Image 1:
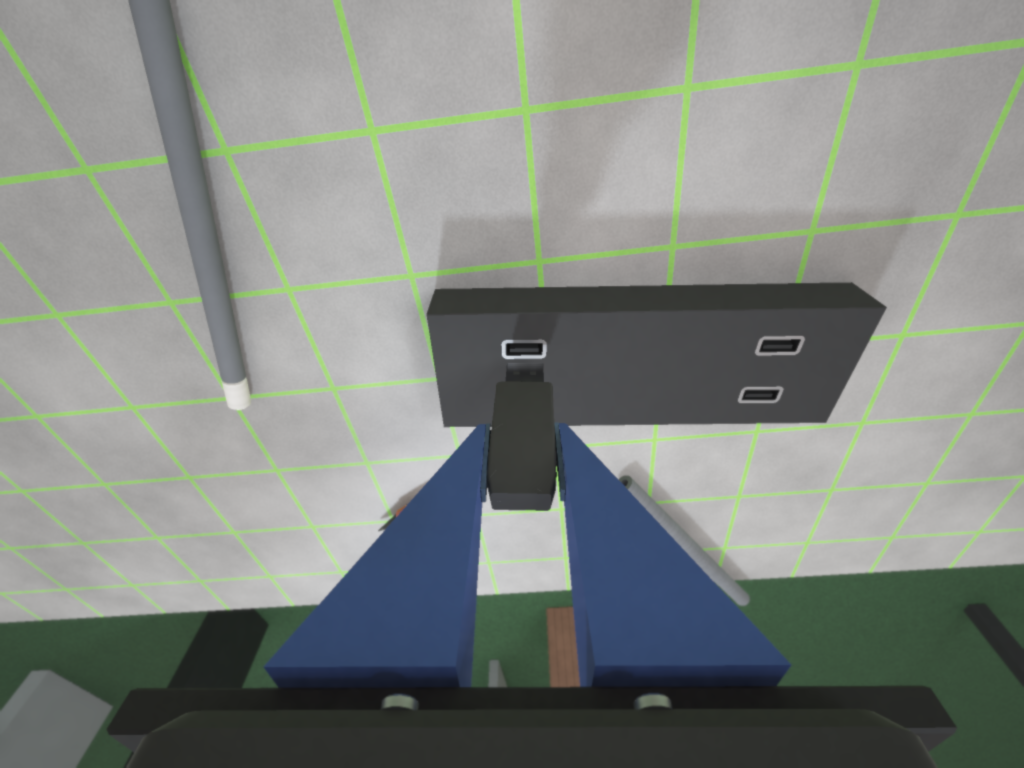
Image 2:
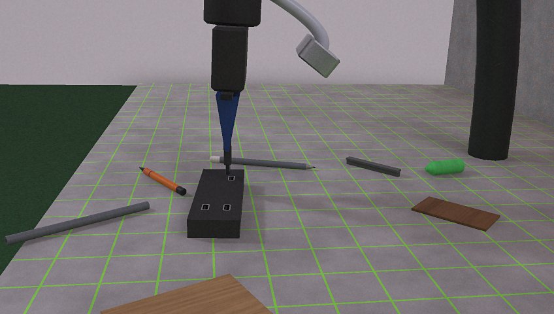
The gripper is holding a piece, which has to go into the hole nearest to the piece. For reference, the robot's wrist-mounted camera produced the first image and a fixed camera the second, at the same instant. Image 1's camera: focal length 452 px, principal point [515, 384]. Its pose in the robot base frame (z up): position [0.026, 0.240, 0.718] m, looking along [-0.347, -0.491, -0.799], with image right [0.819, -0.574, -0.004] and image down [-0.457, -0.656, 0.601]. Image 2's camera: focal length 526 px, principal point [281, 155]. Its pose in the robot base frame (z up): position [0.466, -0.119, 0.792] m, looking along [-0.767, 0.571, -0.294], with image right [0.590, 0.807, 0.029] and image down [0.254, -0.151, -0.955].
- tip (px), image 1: [525, 368]
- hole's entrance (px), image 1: [524, 349]
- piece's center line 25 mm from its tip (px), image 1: [523, 419]
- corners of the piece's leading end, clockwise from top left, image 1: [506, 362], [543, 362], [543, 373], [507, 373]
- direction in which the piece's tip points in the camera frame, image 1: [0.04, -0.62, 0.79]
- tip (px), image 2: [228, 173]
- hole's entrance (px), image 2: [231, 178]
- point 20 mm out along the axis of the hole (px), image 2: [231, 161]
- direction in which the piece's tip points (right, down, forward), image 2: [-0.01, 0.96, 0.26]
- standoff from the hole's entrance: 6 mm
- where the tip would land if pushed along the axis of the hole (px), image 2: [228, 178]
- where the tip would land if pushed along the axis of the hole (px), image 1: [525, 358]
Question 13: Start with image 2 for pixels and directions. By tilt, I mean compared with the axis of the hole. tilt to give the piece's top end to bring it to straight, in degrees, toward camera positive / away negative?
+2°
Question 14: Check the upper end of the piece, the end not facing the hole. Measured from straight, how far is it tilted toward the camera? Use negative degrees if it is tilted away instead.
-2°
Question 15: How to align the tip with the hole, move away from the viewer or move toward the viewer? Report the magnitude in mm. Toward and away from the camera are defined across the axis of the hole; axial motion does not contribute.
0 mm
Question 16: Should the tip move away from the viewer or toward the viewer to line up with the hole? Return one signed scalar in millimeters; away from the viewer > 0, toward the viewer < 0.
0
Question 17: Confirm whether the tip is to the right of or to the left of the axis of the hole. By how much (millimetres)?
4 mm left
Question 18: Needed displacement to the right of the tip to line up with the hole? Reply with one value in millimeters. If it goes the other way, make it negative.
+4
